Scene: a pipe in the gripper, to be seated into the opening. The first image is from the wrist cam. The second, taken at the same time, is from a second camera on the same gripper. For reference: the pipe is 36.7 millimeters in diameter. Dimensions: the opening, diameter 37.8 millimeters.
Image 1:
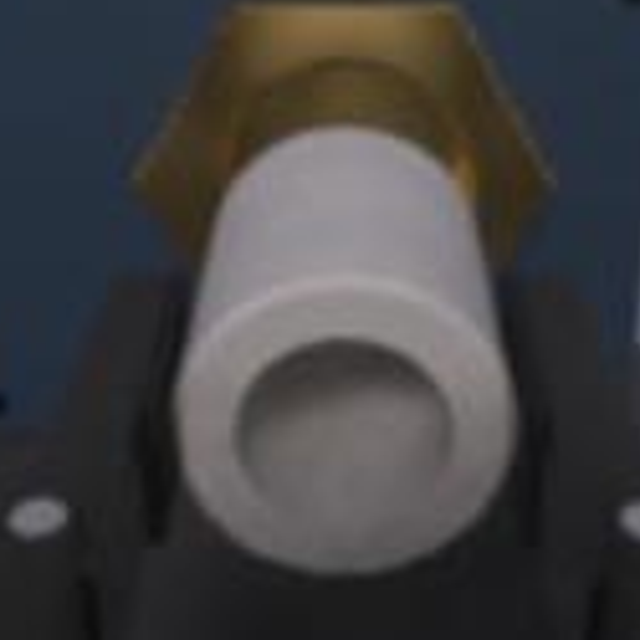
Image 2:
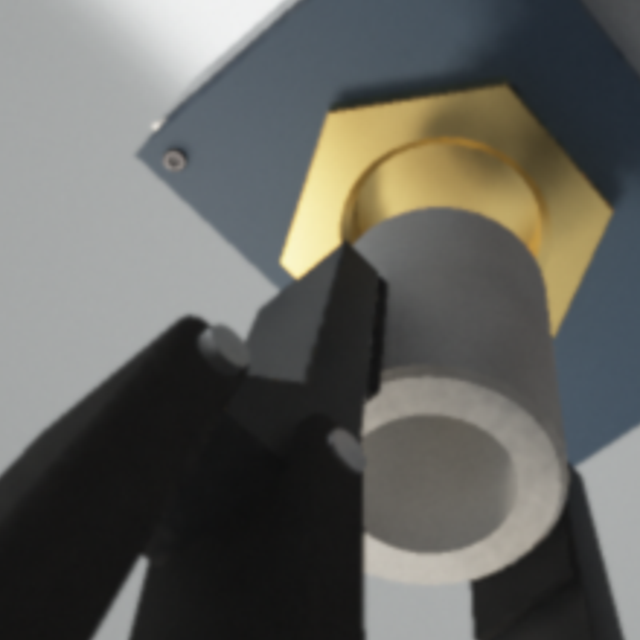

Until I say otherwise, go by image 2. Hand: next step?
It's lined up and straight, so push it straight in.
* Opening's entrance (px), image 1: x=344, y=187
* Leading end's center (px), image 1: x=345, y=253
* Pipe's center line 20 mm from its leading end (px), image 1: x=344, y=317
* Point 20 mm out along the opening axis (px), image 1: x=344, y=236
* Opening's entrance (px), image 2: x=446, y=237
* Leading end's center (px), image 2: x=441, y=302
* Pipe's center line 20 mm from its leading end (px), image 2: x=437, y=366
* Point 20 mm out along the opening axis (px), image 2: x=443, y=286
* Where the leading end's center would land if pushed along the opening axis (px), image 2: x=445, y=237
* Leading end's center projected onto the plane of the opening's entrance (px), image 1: x=345, y=187
